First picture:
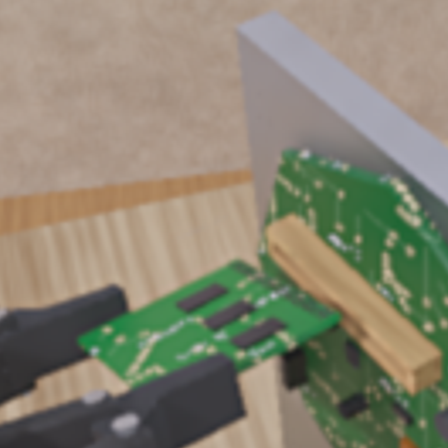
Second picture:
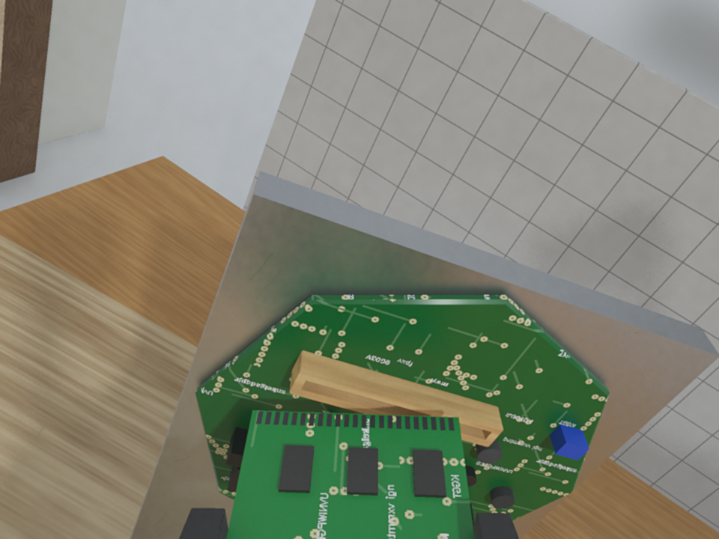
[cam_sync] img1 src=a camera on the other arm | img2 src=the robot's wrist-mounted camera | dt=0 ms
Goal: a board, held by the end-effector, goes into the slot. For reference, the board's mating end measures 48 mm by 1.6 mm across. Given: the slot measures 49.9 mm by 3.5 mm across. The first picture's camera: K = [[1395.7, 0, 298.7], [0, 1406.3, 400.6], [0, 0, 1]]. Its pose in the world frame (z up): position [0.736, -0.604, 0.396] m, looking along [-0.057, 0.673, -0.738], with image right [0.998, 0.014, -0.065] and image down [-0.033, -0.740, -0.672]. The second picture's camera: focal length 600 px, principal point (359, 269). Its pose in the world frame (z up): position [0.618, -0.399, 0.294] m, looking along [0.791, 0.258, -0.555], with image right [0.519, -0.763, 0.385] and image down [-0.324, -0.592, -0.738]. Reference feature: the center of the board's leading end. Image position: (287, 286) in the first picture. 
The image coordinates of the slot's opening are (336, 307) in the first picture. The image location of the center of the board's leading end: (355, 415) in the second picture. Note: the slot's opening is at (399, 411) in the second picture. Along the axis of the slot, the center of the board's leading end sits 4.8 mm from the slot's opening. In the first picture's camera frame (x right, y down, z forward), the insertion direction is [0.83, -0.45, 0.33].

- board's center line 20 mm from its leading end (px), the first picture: (208, 327)
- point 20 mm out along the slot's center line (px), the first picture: (257, 348)
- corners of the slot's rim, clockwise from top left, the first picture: (272, 238), (406, 369), (406, 381), (273, 250)
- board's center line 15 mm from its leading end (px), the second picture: (353, 472)
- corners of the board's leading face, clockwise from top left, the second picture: (254, 409), (456, 416), (456, 420), (255, 414)
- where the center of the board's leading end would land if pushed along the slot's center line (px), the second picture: (355, 399)
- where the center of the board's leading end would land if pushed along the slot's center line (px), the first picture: (305, 277)
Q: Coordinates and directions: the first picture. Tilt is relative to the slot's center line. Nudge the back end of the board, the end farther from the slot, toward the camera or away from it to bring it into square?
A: Toward the camera
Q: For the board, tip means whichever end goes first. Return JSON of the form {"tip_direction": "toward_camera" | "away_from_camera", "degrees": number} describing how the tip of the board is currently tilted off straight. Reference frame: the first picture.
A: {"tip_direction": "toward_camera", "degrees": 2}
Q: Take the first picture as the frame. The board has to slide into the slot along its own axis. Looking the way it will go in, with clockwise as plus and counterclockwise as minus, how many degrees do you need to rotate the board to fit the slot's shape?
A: +22°
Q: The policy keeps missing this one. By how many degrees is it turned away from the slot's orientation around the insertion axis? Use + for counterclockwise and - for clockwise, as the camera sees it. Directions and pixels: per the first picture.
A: 22°
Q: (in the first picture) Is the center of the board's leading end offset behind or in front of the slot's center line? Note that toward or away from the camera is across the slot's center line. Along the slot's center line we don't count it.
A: behind
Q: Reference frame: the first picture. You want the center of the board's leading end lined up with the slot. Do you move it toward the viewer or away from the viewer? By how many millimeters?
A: 8 mm toward
